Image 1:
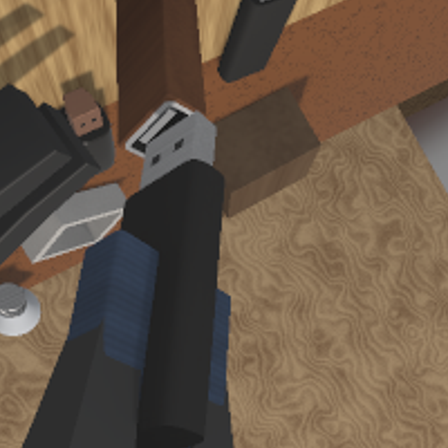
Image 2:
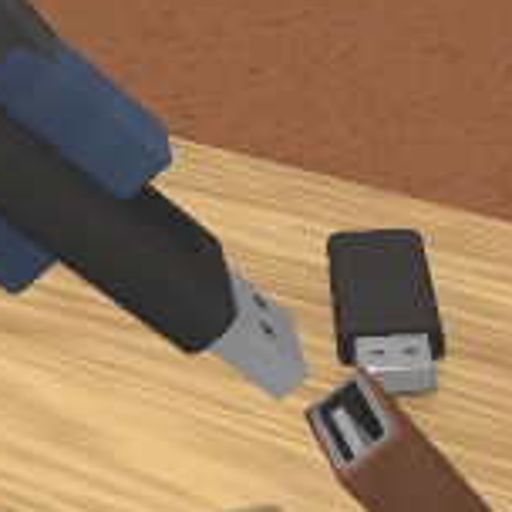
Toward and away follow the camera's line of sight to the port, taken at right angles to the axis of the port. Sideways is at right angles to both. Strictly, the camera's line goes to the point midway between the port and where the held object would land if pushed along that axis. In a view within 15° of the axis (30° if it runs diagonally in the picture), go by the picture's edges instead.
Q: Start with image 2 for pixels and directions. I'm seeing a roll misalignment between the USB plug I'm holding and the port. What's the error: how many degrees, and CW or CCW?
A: 8° CW
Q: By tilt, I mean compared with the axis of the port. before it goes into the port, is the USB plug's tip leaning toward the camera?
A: no
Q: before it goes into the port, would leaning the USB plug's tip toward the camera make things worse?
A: no
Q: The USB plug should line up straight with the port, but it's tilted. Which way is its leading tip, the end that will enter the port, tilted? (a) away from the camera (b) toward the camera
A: a
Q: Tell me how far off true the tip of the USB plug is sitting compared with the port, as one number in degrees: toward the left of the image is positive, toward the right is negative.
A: -8°
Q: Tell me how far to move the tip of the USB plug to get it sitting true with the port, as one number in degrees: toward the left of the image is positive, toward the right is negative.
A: 8°
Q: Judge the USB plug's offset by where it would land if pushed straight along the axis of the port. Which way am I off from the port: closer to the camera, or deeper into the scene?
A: Deeper into the scene.
